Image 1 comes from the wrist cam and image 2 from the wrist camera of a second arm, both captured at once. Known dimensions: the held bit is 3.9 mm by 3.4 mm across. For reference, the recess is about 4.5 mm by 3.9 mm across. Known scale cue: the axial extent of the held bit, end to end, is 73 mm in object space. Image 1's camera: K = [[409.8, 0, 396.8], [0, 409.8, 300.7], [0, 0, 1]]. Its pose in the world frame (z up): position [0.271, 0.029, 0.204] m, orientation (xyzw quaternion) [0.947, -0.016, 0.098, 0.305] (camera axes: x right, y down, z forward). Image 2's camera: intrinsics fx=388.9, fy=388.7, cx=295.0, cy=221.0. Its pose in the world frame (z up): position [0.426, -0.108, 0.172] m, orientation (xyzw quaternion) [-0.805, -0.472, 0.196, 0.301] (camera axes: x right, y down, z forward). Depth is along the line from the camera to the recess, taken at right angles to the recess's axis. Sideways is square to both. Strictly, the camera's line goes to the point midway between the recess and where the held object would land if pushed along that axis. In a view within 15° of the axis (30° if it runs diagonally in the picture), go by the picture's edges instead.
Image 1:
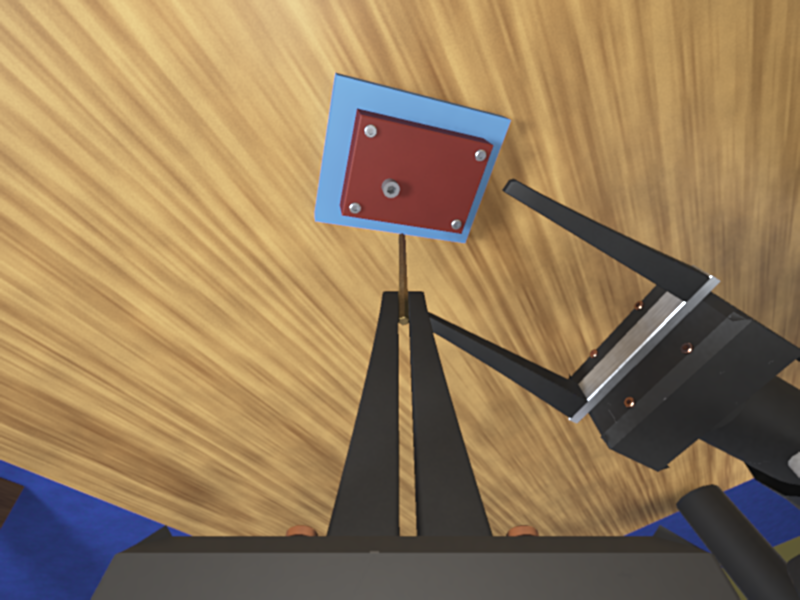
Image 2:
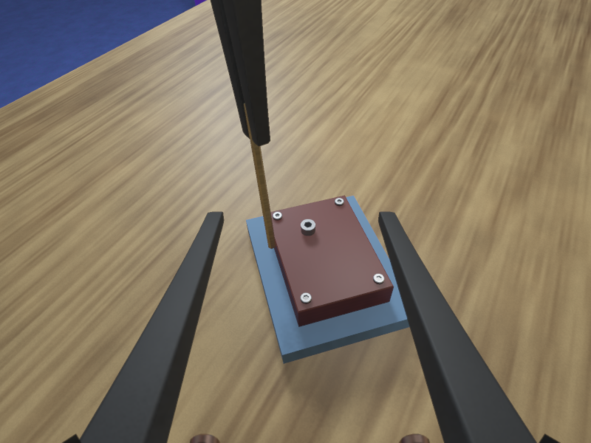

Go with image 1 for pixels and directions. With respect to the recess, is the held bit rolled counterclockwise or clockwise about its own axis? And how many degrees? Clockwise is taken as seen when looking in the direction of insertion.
Unclear from this view: probably between 21 degrees clockwise and 9 degrees counterclockwise. A closer look or another angle would help.
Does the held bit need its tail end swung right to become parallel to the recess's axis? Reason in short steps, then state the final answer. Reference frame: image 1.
Leading end at [401, 236]
50 mm back along its center line: [403, 287]
If it were straight, that would be at [426, 291]
The difference has a component of 19.7 px left
At about 2.47 px/mm, that's 19.7 / 2.47 = 8.0 mm
Its tail end leans asin(8.0 / 50) = 9° that way, so its leading end points right
So: yes
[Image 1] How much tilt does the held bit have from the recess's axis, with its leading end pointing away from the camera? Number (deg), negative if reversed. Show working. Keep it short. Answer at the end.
Leading end at [401, 236]
50 mm back along its center line: [403, 287]
If it were straight, that would be at [426, 291]
The difference has a component of 12.1 px toward the camera
At about 1.98 px/mm, that's 12.1 / 1.98 = 6.1 mm
Its tail end leans asin(6.1 / 50) = 7° that way, so its leading end points away from the camera
So: +7
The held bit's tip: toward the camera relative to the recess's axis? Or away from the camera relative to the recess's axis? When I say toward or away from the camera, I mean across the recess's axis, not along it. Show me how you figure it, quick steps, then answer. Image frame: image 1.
Image 1: leading end at [401, 236], recess at [391, 189]
Image 2: leading end at [272, 246], recess at [308, 224]
Let g be the gap along the axis, d the offset away from image 1's camera, and s the offset to the right in image 1
s ≈ -5.2 mm
In image 1 it looks 22.4 mm out along the axis: 0.39 g + 0.92 d + 0.03 s = 22.4
In image 2 it looks -10.8 mm out along the axis: 0.66 g - 0.61 d - 0.43 s = -10.8
Solving: g = 2.1 mm, d = 23.6 mm
So: away
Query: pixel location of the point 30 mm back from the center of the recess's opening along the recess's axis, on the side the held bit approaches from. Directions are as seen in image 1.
[404, 215]
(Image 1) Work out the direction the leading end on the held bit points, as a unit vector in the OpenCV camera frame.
[0.00, -0.55, 0.84]
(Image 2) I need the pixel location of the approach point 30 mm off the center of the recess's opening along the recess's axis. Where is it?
[307, 182]
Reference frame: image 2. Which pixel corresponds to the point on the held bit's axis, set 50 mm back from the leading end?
[257, 156]
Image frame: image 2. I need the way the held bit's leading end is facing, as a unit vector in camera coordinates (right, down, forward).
[0.09, 0.80, 0.60]
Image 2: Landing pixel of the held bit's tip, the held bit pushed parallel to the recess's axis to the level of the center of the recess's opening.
[272, 249]
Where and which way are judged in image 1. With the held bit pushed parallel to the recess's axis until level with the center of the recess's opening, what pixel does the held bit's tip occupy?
[401, 234]
